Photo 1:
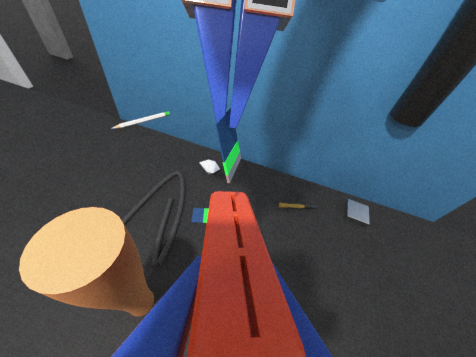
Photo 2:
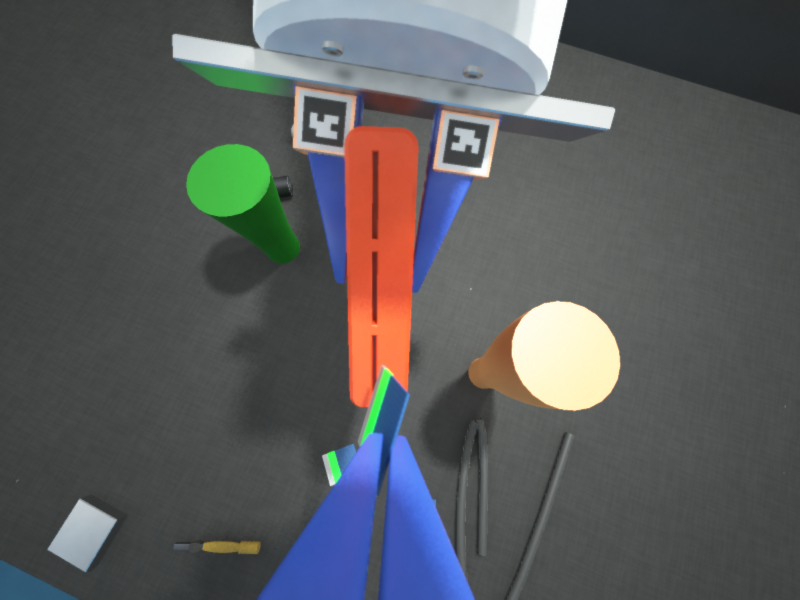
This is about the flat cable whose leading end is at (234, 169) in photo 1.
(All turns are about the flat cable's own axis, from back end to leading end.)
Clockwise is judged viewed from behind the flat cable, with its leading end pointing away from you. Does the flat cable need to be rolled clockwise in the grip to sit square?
No

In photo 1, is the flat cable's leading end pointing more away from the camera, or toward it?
Away

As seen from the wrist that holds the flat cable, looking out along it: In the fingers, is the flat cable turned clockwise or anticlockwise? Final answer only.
Clockwise

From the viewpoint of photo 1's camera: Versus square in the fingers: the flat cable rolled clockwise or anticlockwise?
Clockwise

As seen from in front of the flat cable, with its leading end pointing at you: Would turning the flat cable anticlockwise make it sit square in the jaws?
No
